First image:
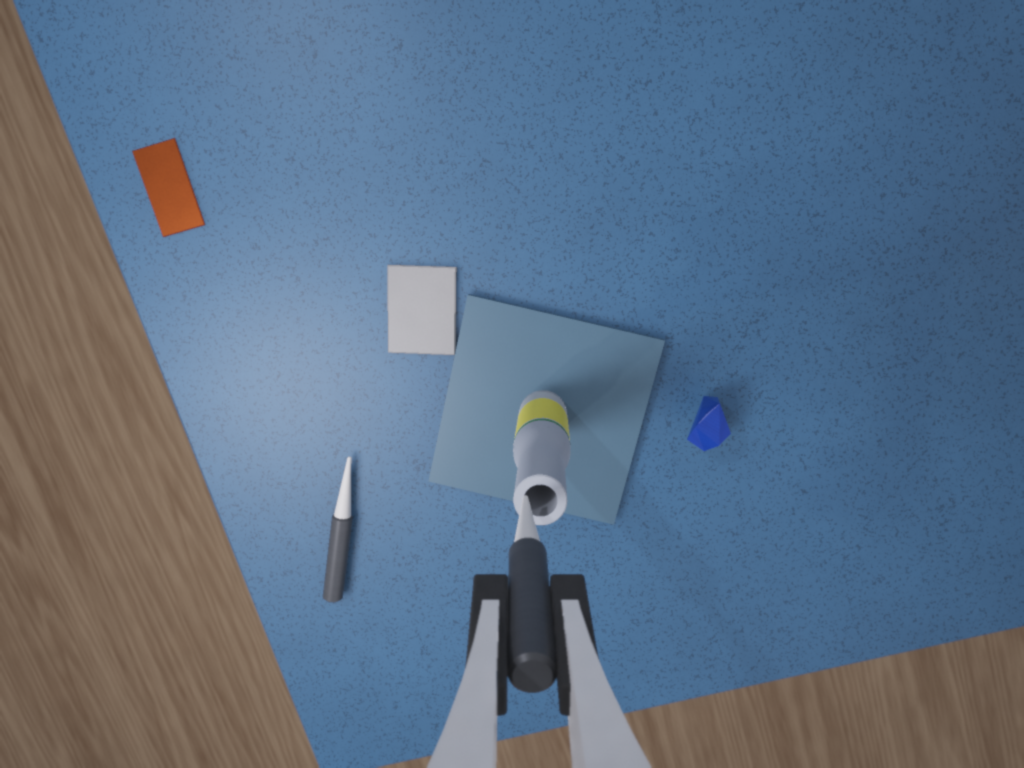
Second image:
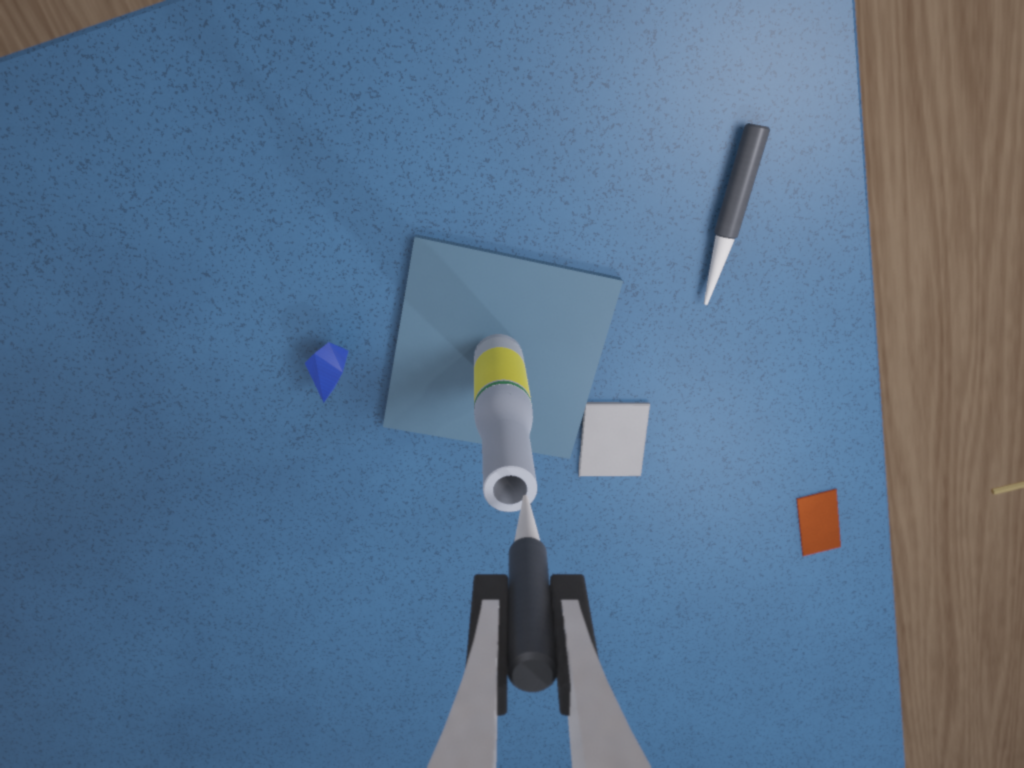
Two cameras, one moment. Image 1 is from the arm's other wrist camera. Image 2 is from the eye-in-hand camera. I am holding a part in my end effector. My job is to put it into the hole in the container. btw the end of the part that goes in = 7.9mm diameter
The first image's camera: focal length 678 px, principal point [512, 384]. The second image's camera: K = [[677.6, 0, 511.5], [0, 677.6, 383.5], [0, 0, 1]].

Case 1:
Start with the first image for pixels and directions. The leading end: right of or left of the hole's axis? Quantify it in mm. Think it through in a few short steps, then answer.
Leading end at [525, 497], hole at [540, 500]
Gap along the axis ≈ 1.9 mm
Pushed straight in, it lands at [525, 495]
Its miss has a component of 15.0 px left
Scale that way ≈ 3.25 px/mm
Offset = 15.0 / 3.25 = 4.6 mm
Answer: 4.6 mm left
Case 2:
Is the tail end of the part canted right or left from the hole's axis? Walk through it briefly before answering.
Leading end at [525, 497]
50 mm back along its center line: [529, 598]
If it were straight, that would be at [518, 577]
The difference has a component of 12.2 px right
At about 4.27 px/mm, that's 12.2 / 4.27 = 2.9 mm
Its tail end leans asin(2.9 / 50) = 3° that way, so its leading end points left
Answer: Right
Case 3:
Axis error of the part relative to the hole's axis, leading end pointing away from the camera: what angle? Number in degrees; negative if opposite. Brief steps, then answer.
If it were straight, the part would be seen about 22° from end-on
It's seen about 28° from end-on
Its tail end leans 28 - 22 = 6° farther from the camera, so its leading end points closer to the camera
Answer: -6
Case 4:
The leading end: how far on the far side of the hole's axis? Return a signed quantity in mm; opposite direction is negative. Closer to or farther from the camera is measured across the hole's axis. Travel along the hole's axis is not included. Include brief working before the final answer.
The first image: leading end at [525, 497], hole at [540, 500]
The second image: leading end at [525, 497], hole at [510, 489]
Let g be the gap along the axis, d the offset away from the first image's camera, and s the offset to the right in the first image
s ≈ -4.6 mm
In the first image it looks -0.7 mm out along the axis: 0.37 g + 0.93 d + 0.03 s = -0.7
In the second image it looks 2.6 mm out along the axis: 0.55 g - 0.83 d - 0.1 s = 2.6
Solving: g = 1.9 mm, d = -1.3 mm
Answer: -1.3
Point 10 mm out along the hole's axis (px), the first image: [539, 513]
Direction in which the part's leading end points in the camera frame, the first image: [0.00, -0.31, 0.95]
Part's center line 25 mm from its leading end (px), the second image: [527, 541]
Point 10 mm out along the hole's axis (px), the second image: [511, 509]
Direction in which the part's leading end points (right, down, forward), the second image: [0.00, -0.31, 0.95]
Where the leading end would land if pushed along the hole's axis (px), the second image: [525, 493]
